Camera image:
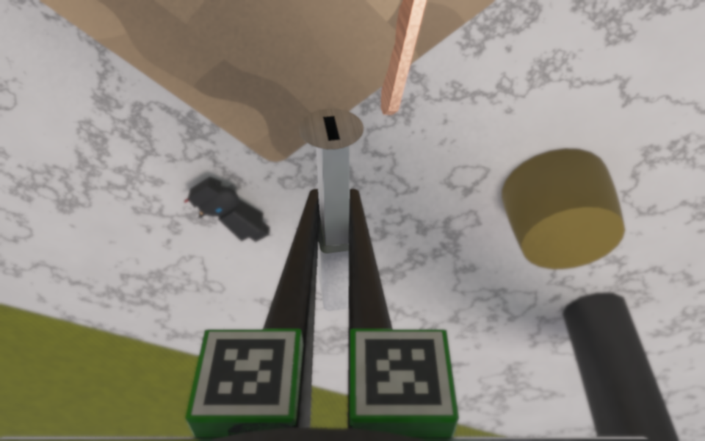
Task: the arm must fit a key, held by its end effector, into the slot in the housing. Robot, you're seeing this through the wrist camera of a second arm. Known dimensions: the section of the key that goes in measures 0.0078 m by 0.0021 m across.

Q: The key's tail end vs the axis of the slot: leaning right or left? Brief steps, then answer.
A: Leading end at (386, 111)
20 mm back along its center line: (406, 23)
If it were straight, that would be at (392, 24)
The difference has a component of 14.7 px right
At about 5.34 px/mm, that's 14.7 / 5.34 = 2.8 mm
Its tail end leans asin(2.8 / 20) = 8° that way, so its leading end points left
Answer: Right

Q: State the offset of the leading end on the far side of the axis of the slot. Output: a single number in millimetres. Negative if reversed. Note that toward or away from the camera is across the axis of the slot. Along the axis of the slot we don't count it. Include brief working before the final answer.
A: Leading end at (386, 111), slot at (331, 128)
Gap along the axis ≈ 1.7 mm
Pushed straight in, it lands at (386, 117)
Its miss has a component of 11.4 px farther from the camera
Scale that way ≈ 2.91 px/mm
Offset = 11.4 / 2.91 = 3.9 mm
Answer: 3.9

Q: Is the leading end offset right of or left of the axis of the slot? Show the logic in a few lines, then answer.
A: Leading end at (386, 111), slot at (331, 128)
Gap along the axis ≈ 1.7 mm
Pushed straight in, it lands at (386, 117)
Its miss has a component of 54.4 px right
Scale that way ≈ 4.66 px/mm
Offset = 54.4 / 4.66 = 11.7 mm
Answer: Right

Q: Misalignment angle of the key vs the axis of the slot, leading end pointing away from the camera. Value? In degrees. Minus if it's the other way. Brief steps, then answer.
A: Leading end at (386, 111)
20 mm back along its center line: (406, 23)
If it were straight, that would be at (392, 24)
The difference has a component of 1.5 px farther from the camera
At about 2.69 px/mm, that's 1.5 / 2.69 = 0.6 mm
Its tail end leans asin(0.6 / 20) = 2° that way, so its leading end points closer to the camera
Answer: -2
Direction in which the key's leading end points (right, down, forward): [-0.15, 0.68, 0.72]
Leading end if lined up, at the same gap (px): (331, 121)
